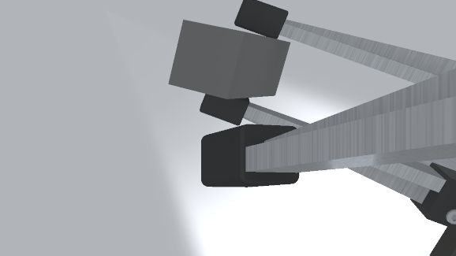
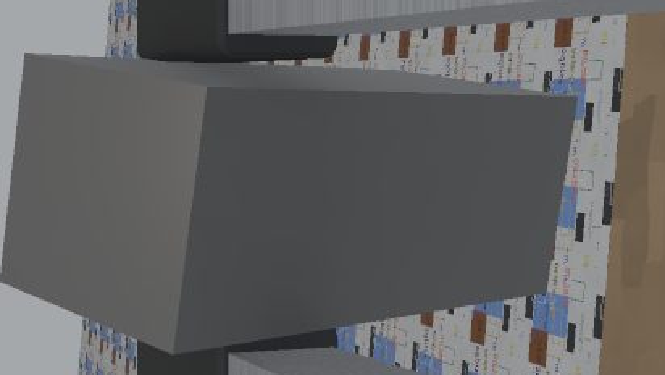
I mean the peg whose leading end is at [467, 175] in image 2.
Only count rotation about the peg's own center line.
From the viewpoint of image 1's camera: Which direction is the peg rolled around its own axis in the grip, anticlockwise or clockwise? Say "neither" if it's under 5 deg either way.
Anticlockwise
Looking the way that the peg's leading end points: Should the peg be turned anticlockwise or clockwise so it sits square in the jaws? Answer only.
Anticlockwise
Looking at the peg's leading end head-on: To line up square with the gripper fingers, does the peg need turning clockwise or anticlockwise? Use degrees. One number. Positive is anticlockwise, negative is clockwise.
-9
